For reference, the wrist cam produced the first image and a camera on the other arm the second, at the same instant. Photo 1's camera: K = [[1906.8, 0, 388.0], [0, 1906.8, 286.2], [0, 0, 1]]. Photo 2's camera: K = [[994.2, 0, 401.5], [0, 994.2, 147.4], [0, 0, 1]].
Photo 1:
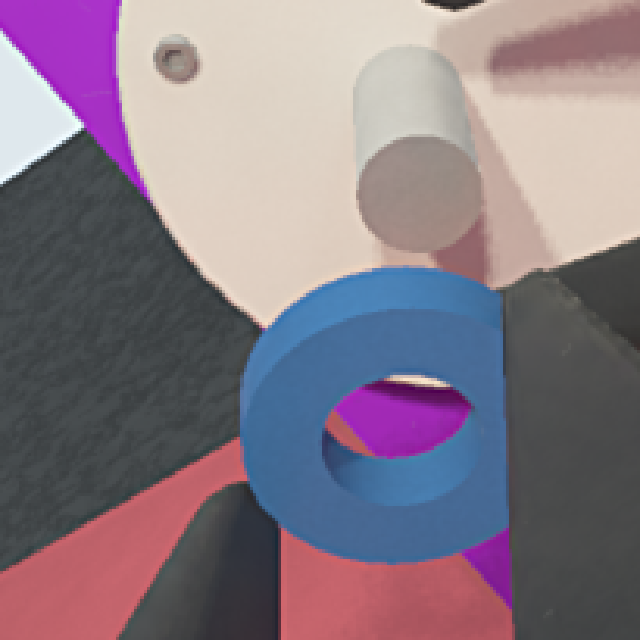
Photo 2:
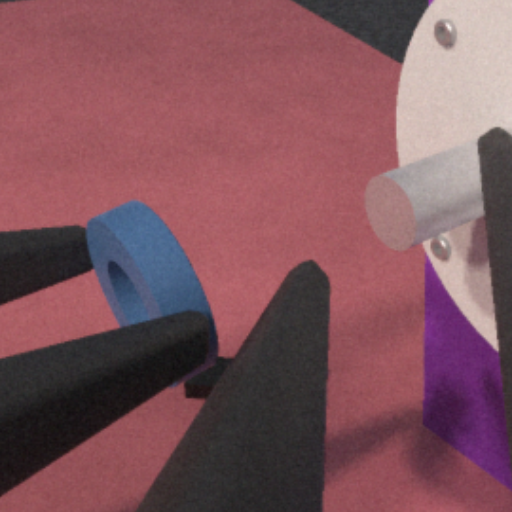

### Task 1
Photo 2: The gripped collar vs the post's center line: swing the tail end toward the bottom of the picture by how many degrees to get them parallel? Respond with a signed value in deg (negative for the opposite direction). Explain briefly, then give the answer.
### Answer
Leading end at [171, 283]
10 mm back along its center line: [115, 311]
If it were straight, that would be at [115, 305]
The difference has a component of 5.6 px toward the bottom of the picture
At about 6.28 px/mm, that's 5.6 / 6.28 = 0.9 mm
Its tail end leans asin(0.9 / 10) = 5° that way, so its leading end points toward the top of the picture
=> -5
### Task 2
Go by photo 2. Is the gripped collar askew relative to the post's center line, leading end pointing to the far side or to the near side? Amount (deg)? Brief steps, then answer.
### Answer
If it were straight, the gripped collar would be seen about 68° from end-on
It's seen about 75° from end-on
Its tail end leans 75 - 68 = 7° to the far side, so its leading end points to the near side
=> Near side, 7 deg
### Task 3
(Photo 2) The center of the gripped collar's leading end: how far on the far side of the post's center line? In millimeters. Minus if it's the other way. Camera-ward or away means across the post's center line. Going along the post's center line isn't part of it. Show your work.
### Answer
Photo 2: leading end at [171, 283], post at [389, 213]
Photo 1: leading end at [396, 395], post at [419, 194]
Let g be the gap along the axis, d the offset away from photo 2's camera, and s the offset downward in photo 2
s ≈ -2.9 mm
In photo 2 it looks 37.7 mm out along the axis: 0.82 g + 0.57 d + 0.01 s = 37.7
In photo 1 it looks 19.1 mm out along the axis: 0.38 g + 0.84 d + 0.39 s = 19.1
Solving: g = 42.7 mm, d = 4.8 mm
=> 4.8
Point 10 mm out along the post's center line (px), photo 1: [423, 228]
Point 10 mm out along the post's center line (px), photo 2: [347, 230]
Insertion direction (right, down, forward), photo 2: [0.75, -0.27, 0.60]
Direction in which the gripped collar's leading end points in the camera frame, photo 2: [0.78, -0.38, 0.50]
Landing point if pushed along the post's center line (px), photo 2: [370, 204]
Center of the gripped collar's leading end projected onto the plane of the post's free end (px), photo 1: [383, 223]
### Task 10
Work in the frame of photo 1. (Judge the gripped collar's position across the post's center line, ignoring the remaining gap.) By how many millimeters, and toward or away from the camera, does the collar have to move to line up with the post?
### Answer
3.2 mm toward the camera.
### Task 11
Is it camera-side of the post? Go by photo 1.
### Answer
No.
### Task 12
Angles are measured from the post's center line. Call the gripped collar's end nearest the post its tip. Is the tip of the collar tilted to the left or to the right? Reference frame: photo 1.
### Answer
The tip is tilted to the left.
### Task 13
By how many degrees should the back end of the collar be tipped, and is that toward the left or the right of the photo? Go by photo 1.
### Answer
2°, toward the left.
